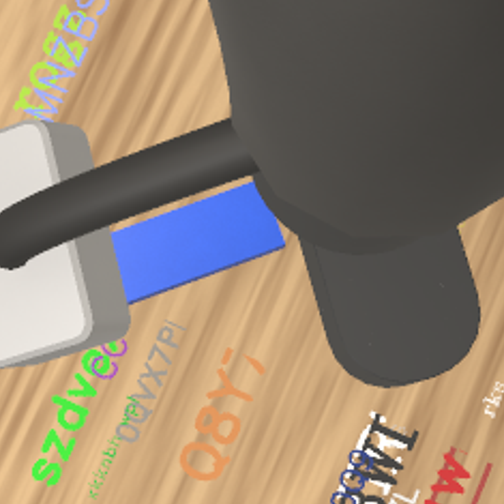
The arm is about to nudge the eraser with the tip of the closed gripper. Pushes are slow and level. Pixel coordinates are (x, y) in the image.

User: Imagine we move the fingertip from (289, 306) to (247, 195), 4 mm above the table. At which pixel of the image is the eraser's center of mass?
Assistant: (190, 243)

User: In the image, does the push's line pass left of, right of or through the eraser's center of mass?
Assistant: Right of it

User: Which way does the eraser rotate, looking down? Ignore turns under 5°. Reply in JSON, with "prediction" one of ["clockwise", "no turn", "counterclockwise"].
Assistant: {"prediction": "counterclockwise"}
